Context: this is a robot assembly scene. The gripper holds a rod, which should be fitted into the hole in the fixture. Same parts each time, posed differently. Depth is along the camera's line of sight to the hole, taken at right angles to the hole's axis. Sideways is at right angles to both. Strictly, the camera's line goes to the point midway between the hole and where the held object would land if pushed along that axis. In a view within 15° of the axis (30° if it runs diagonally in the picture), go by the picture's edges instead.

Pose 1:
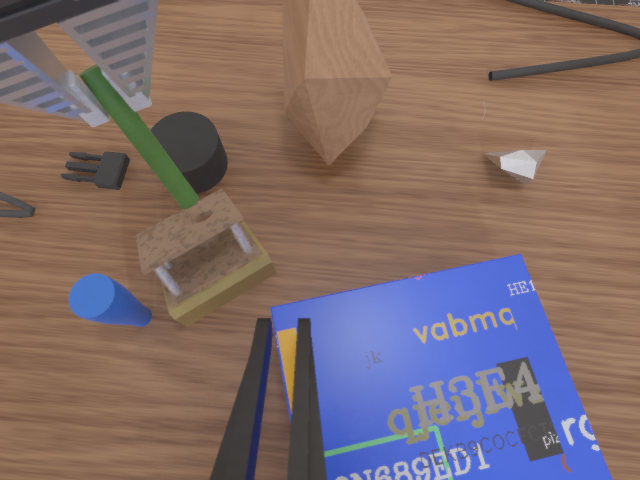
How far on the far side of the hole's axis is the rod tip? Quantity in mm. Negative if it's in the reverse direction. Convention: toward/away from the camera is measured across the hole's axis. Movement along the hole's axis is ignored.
-6.8

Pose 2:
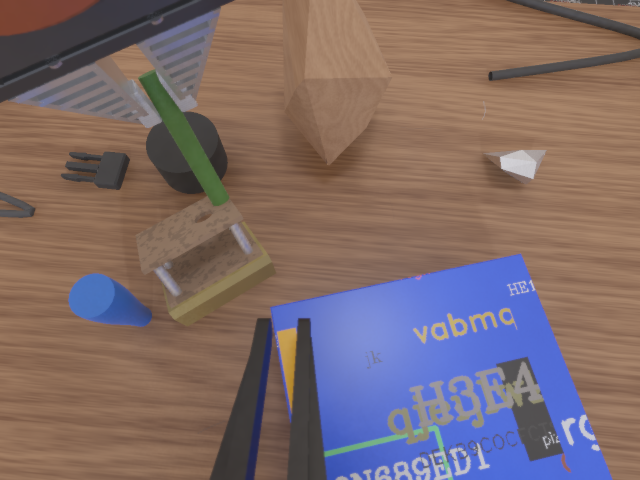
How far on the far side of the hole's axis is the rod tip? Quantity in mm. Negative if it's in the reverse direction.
+3.6

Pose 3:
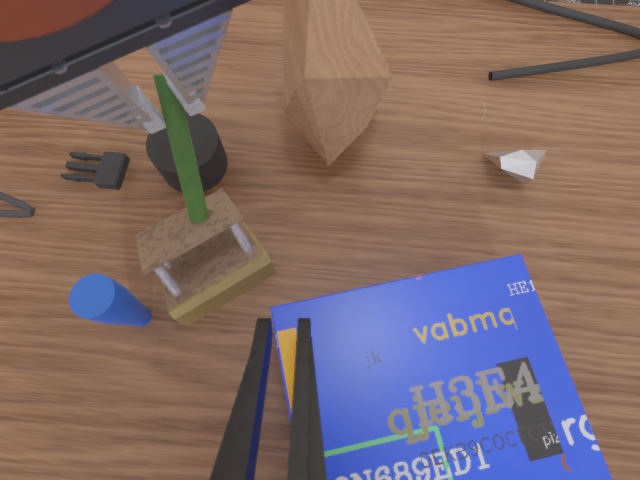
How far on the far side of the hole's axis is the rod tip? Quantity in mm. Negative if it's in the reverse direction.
-4.6

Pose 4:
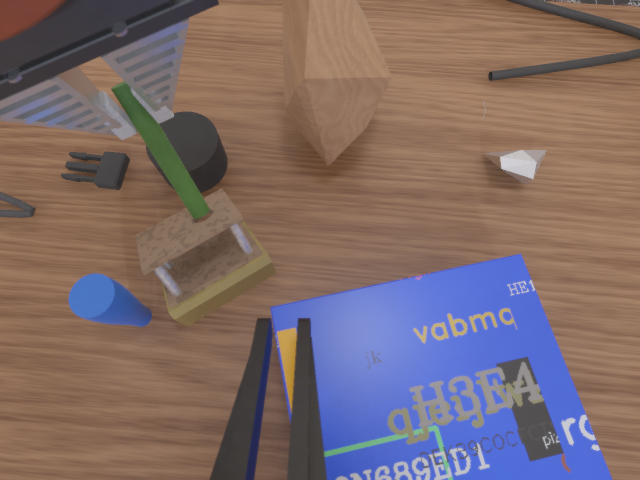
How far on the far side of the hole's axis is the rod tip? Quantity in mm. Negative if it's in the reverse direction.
-0.1
